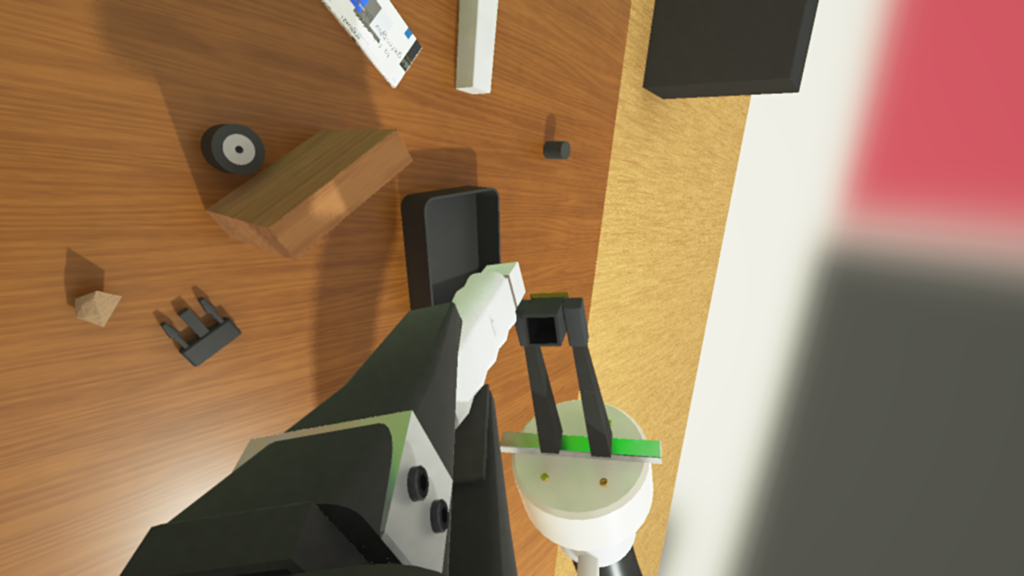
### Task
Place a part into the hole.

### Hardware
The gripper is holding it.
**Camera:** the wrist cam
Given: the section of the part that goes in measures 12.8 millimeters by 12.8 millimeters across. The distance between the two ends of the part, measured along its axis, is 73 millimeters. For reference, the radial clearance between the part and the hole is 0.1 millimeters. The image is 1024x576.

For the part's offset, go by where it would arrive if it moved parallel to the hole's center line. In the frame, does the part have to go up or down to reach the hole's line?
It has to go down in the frame.
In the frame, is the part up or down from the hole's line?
It's up from the line in the frame.
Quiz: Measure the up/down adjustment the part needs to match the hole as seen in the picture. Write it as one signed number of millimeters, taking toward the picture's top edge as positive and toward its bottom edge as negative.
-31.1 mm
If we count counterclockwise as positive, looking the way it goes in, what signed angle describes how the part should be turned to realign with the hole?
-3°
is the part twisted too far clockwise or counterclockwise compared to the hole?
counterclockwise
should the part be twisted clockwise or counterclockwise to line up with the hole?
clockwise
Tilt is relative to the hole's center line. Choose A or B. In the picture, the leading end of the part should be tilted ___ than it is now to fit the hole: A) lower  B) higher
A
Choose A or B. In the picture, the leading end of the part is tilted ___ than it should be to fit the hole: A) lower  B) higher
B
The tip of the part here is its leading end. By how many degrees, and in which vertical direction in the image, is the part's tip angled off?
5° up
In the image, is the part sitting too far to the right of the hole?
No
